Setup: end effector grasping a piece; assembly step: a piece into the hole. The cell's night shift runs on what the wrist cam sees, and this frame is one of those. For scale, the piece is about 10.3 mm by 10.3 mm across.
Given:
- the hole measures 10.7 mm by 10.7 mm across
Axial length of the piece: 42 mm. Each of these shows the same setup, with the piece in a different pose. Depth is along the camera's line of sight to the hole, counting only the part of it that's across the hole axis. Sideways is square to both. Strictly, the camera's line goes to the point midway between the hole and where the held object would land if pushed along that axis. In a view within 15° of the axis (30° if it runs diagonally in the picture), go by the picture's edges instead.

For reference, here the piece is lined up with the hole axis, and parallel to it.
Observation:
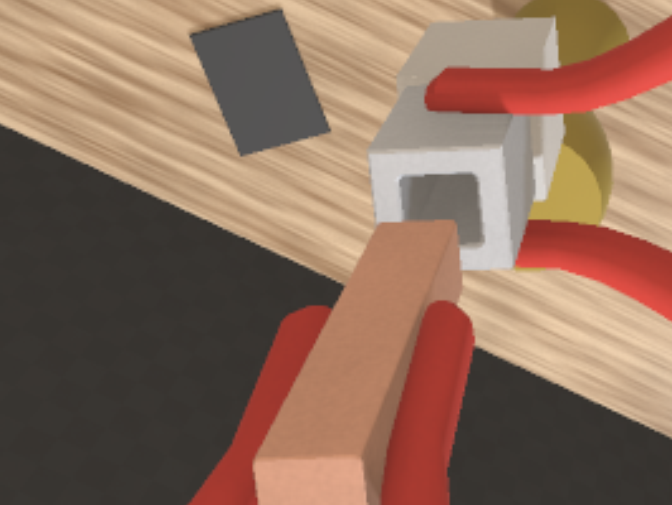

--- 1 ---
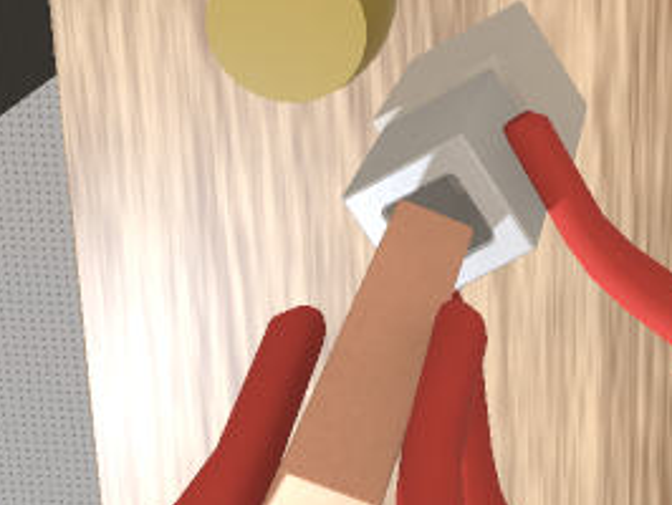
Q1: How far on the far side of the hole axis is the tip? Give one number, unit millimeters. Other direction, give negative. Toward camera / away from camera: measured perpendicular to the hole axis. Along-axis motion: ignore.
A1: +1.3
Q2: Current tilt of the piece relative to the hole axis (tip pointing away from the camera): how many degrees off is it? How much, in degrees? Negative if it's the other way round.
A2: -6
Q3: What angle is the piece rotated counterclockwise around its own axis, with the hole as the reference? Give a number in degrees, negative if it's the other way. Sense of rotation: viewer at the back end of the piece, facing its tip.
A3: +36

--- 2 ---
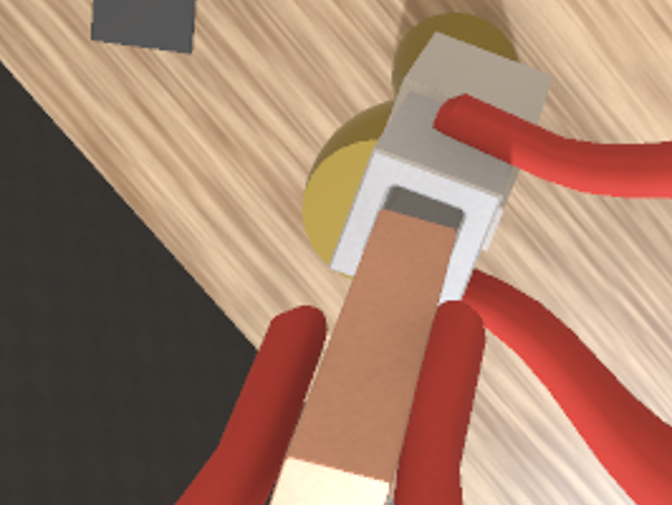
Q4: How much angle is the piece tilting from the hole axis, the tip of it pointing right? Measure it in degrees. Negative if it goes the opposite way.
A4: -4
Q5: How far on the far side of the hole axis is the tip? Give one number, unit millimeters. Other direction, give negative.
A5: -2.3
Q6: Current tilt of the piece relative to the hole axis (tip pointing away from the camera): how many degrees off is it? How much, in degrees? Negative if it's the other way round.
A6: -4
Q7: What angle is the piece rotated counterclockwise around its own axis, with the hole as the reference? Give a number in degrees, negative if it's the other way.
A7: +3

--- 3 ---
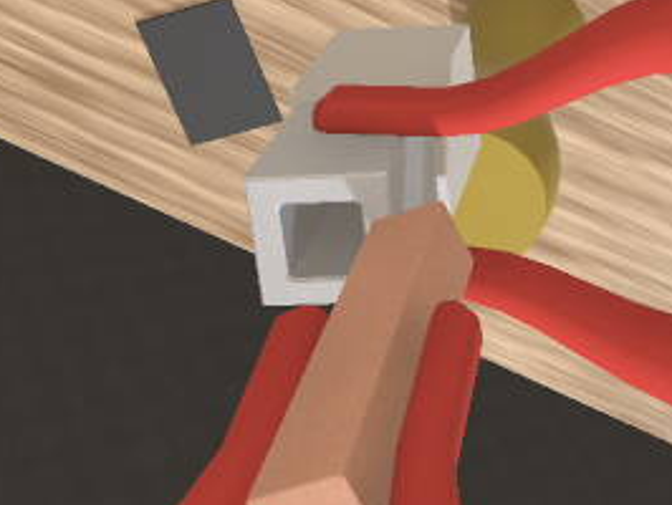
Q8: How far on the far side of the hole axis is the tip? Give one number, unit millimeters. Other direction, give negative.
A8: -6.3
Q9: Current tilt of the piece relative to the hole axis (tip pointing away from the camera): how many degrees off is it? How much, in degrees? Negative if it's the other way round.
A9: -5
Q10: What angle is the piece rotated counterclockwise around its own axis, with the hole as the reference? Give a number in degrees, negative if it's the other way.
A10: +18

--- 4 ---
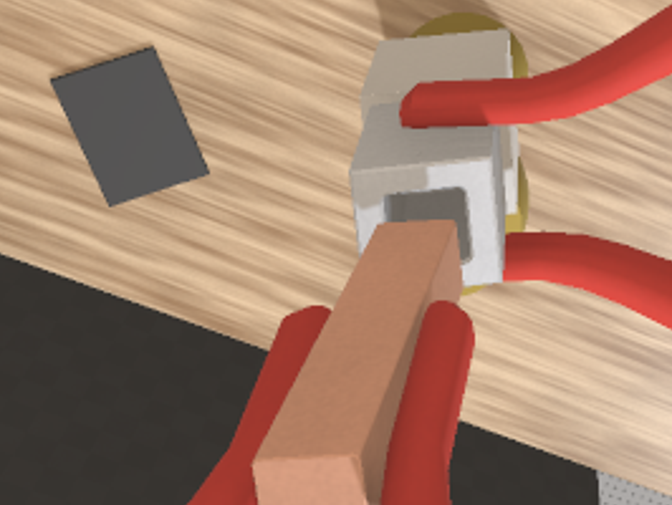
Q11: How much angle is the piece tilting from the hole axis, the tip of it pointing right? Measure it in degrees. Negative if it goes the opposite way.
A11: +8
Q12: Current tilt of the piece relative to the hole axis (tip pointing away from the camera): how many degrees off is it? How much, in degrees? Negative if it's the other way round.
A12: -3
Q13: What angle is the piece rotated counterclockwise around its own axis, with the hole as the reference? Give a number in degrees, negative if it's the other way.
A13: +1

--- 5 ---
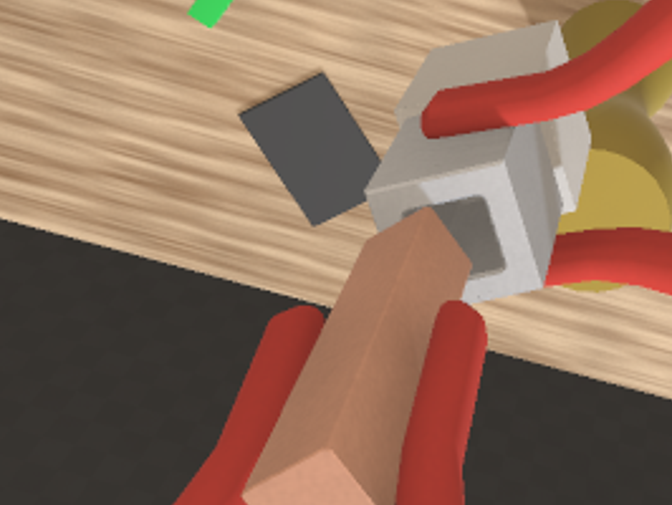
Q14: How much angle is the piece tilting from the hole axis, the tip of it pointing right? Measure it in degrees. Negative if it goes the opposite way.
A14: -1
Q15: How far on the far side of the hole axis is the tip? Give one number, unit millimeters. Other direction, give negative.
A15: +2.8
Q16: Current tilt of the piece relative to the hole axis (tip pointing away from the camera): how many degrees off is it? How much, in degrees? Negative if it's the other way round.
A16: -1
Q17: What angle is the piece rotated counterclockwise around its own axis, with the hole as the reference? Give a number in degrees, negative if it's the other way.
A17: +17

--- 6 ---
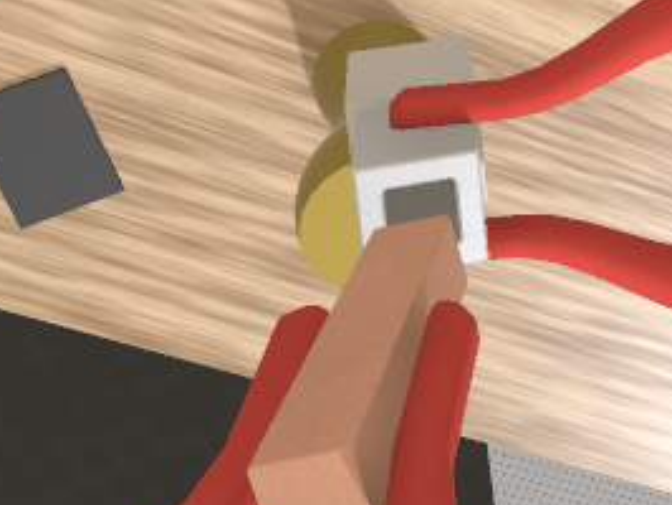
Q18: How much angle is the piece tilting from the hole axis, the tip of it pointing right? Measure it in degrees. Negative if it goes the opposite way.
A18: +16
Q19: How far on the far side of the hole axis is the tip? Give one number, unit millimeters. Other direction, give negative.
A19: -9.1
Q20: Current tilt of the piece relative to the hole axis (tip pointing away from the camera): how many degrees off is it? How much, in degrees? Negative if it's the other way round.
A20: 0
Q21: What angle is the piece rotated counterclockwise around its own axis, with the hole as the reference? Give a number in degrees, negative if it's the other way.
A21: +10

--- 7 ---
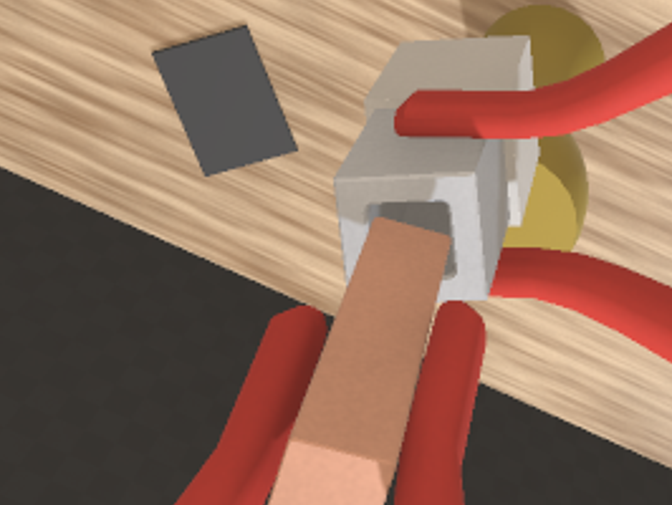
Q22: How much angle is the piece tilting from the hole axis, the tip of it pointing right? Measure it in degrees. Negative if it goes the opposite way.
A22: -3
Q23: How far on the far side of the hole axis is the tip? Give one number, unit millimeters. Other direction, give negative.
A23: +0.1
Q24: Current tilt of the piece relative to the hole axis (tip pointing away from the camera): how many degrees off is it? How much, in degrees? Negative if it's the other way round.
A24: +3
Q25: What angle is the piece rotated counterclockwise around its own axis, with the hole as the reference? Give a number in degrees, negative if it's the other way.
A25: -22
